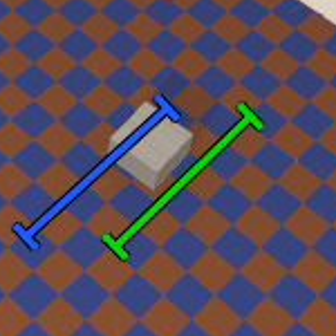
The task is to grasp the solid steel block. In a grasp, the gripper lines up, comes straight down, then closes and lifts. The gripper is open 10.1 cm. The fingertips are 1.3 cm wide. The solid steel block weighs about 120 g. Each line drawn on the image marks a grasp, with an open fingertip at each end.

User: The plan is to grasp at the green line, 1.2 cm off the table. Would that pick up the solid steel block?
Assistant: No
